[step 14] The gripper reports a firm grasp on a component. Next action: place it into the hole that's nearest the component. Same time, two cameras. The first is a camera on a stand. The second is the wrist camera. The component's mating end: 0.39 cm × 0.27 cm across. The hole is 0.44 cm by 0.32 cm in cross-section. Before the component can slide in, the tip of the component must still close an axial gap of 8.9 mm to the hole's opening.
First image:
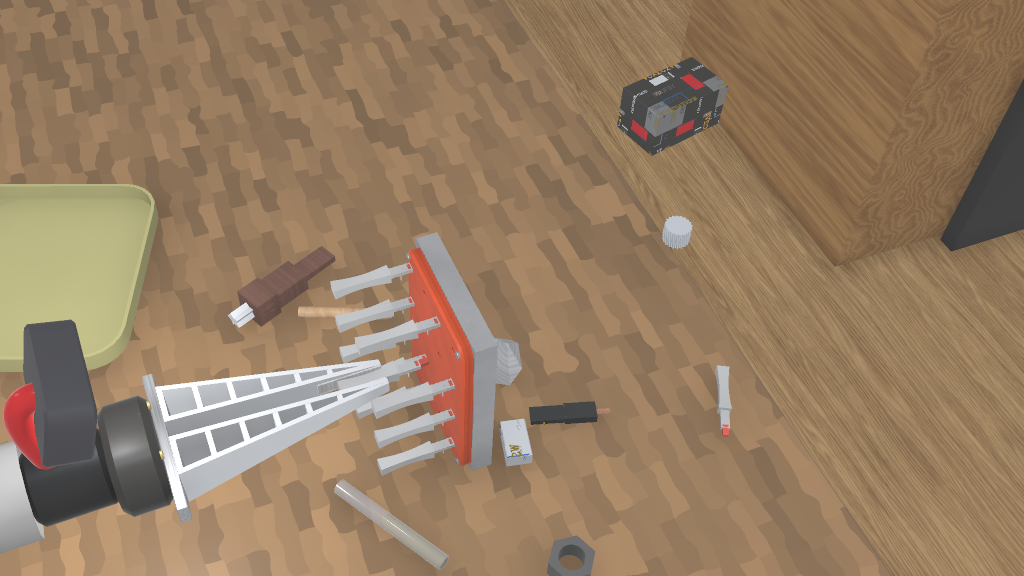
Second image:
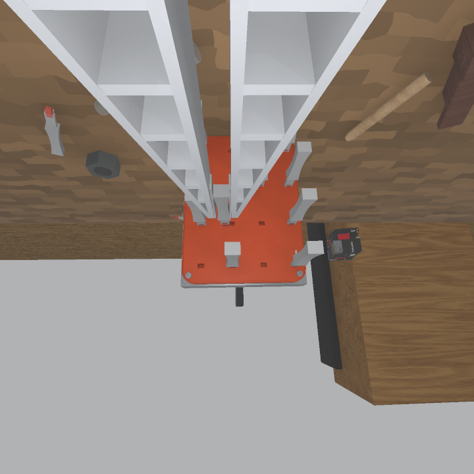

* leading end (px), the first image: (427,360)
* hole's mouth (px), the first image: (439,354)
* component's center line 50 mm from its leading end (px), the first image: (347,387)
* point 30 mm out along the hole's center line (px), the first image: (391,370)
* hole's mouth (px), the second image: (231,223)
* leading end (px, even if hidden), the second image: (225,224)
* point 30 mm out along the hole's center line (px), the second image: (231,207)
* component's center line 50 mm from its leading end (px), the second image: (221,194)
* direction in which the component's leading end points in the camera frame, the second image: [0.00, 0.28, 0.96]
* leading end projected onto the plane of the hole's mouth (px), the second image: (225,228)
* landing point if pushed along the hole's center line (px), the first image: (441,356)
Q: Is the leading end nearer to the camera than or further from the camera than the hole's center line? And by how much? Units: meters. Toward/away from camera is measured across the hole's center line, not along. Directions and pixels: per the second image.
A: nearer, 0.0041 m
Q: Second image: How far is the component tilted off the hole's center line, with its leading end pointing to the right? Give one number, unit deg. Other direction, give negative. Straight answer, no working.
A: 1
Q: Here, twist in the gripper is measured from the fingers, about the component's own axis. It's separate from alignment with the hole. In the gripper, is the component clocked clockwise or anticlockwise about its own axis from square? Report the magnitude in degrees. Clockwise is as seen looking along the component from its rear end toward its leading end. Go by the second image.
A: Hard to tell from this view: probably between 25 degrees clockwise and 23 degrees anticlockwise. A closer look or another angle would help.
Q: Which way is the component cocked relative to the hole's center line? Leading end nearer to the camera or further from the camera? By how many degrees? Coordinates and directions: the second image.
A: further, 1 degree
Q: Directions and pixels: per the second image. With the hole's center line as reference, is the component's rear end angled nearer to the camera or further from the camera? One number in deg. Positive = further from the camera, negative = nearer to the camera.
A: -1
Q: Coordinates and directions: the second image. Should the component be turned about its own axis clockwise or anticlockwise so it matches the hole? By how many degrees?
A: Can't tell exactly from this view: probably between 33 degrees clockwise and 16 degrees anticlockwise. A closer look or another angle would help.
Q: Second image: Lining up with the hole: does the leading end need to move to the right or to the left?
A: right
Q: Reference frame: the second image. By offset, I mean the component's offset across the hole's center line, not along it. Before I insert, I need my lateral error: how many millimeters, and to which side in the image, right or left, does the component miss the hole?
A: 4.7 mm, left
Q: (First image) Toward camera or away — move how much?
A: 6.1 mm away from the camera.
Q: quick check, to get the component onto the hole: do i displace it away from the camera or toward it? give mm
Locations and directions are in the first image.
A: away from the camera, 6.1 mm
